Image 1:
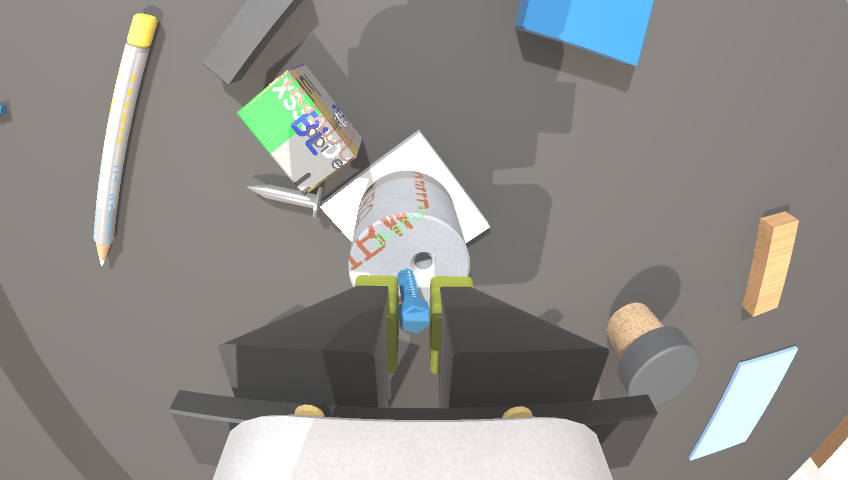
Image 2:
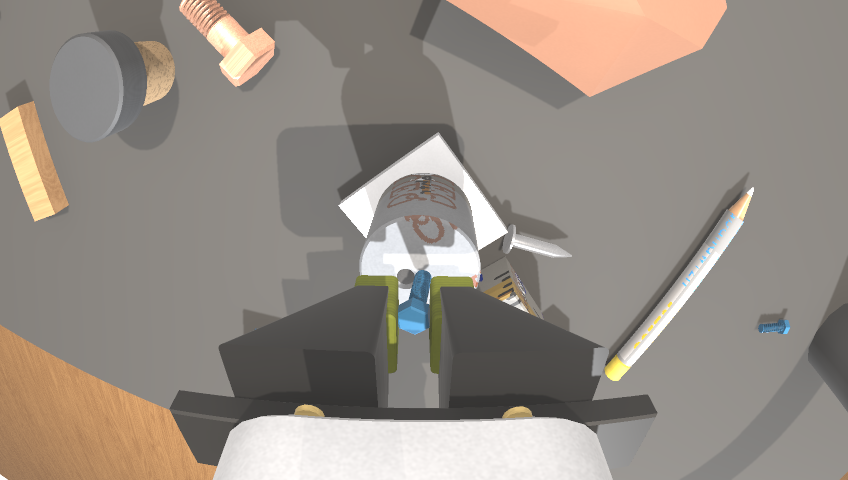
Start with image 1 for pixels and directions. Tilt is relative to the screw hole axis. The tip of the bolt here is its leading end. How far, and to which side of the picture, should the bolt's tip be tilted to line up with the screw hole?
5.1° to the right

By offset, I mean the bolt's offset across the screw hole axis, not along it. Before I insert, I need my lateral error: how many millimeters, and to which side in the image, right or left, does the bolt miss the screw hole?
5.5 mm, left

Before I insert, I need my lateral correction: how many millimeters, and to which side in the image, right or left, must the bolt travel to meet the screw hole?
5.5 mm, right

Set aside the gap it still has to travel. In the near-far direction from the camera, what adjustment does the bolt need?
Move it nearer the camera.
